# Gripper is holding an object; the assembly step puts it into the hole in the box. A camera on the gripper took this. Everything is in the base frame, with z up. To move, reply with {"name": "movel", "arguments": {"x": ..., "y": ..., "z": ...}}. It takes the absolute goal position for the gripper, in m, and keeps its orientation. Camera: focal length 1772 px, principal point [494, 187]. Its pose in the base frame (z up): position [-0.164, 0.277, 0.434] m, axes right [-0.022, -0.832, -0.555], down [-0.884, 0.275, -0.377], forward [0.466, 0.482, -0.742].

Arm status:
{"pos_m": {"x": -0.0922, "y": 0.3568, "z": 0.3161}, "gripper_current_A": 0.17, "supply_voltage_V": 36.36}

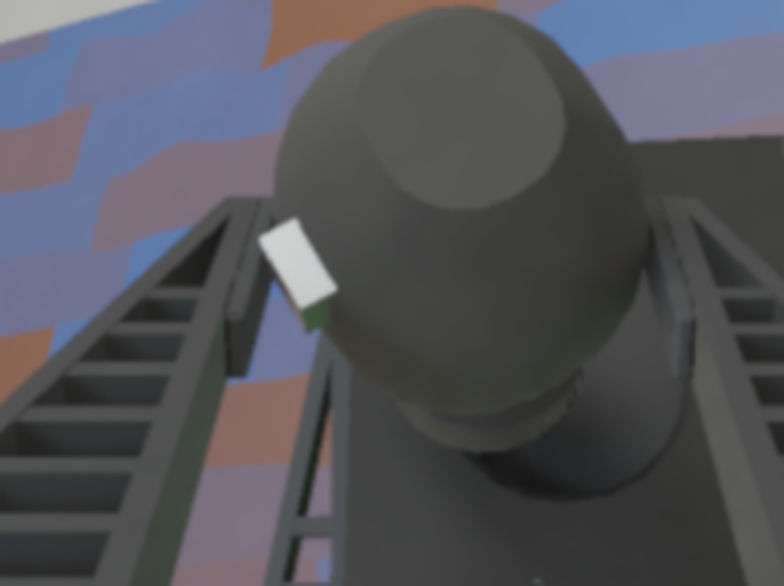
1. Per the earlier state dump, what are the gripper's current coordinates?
{"x": -0.0922, "y": 0.3568, "z": 0.3161}
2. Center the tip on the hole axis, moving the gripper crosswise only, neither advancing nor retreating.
{"name": "movel", "arguments": {"x": -0.0916, "y": 0.3477, "z": 0.3113}}
